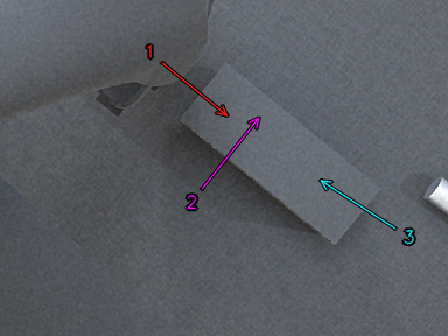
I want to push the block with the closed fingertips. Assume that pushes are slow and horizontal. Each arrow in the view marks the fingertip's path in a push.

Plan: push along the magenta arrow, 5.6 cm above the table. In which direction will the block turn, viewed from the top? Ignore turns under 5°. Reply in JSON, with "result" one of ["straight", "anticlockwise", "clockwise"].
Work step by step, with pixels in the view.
The push goes from [201, 189] to [258, 118].
In the view, it goes mostly up.
The center of mass is at [275, 153].
The push's line passes left of the center of mass.
Pushing up, left of the center of mass, turns it clockwise.
Answer: {"result": "clockwise"}
